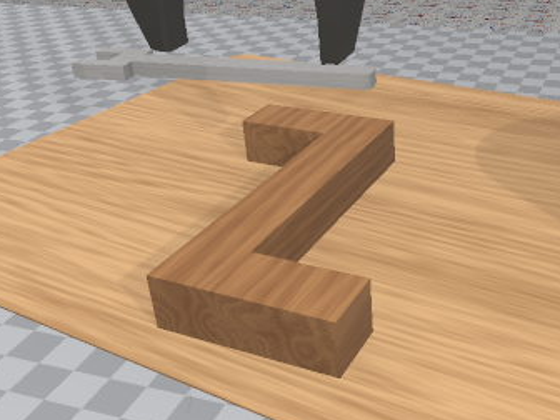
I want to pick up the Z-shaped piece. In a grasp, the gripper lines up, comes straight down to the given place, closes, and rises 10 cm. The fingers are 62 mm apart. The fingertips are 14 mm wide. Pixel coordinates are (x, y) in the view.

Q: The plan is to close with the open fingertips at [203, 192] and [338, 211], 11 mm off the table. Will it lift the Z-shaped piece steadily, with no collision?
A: Yes
